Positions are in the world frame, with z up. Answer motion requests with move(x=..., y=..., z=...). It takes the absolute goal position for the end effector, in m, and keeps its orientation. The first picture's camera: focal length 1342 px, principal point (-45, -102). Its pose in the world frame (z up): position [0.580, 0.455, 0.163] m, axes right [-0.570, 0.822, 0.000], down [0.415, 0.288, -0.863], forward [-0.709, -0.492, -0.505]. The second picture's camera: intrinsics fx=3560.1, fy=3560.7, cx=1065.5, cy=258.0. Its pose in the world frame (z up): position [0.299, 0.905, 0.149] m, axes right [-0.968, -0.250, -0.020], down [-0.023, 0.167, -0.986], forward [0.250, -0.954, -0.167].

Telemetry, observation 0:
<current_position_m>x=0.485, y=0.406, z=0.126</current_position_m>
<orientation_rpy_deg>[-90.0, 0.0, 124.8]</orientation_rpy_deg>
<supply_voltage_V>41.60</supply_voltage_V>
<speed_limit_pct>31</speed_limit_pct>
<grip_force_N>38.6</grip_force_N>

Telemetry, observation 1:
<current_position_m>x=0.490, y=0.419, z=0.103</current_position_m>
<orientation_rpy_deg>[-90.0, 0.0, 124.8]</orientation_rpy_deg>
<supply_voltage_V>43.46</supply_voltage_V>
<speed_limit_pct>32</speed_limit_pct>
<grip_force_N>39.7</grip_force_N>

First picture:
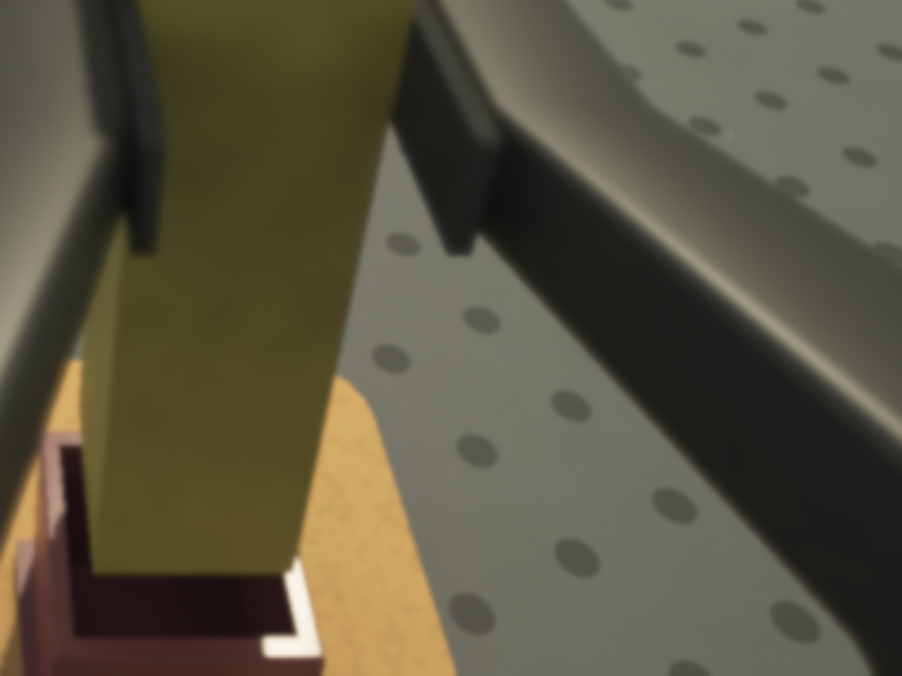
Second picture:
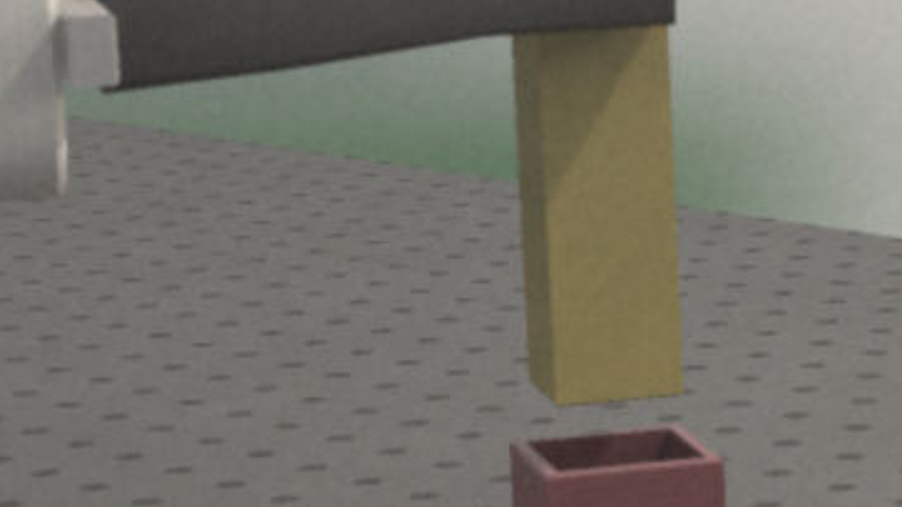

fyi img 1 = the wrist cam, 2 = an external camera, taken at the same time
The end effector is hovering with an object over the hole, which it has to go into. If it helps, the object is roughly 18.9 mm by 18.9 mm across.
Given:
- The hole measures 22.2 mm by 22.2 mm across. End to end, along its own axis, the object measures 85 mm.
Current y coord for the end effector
0.419
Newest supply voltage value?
43.46 V
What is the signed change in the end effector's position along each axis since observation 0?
x=0.005, y=0.013, z=-0.023
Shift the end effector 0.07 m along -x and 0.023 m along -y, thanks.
move(x=0.420, y=0.396, z=0.103)
